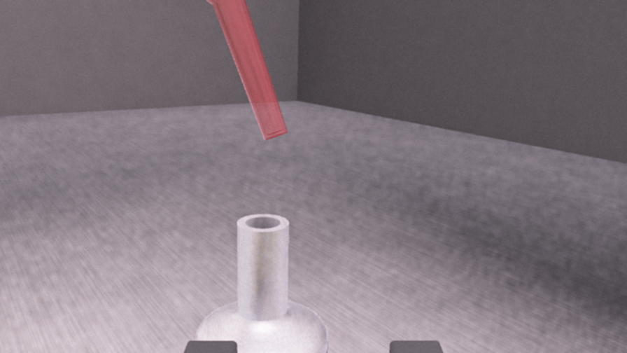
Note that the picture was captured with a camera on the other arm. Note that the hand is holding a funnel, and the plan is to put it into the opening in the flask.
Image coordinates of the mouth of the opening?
[263, 222]

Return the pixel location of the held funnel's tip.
[276, 135]

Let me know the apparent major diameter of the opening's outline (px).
36

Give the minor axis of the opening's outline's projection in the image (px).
12

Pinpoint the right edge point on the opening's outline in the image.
[280, 222]

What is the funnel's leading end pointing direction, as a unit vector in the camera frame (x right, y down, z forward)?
[0.32, 0.93, 0.17]

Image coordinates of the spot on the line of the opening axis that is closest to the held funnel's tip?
[263, 134]

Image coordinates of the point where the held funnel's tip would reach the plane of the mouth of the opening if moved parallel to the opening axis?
[275, 225]

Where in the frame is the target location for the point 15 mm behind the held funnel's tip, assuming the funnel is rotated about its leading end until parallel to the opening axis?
[277, 66]

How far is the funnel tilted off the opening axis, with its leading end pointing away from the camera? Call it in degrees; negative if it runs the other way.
-6

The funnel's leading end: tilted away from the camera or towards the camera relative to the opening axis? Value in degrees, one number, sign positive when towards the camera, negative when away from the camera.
6

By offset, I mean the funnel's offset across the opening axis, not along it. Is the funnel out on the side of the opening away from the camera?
No

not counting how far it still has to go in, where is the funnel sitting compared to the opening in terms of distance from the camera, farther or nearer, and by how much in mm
nearer, 2 mm

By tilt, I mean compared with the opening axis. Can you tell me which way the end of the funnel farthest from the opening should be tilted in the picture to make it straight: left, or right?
Right

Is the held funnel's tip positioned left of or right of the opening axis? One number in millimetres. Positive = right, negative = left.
3

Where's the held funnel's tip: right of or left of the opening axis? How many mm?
3 mm right

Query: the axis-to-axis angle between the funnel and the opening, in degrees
21
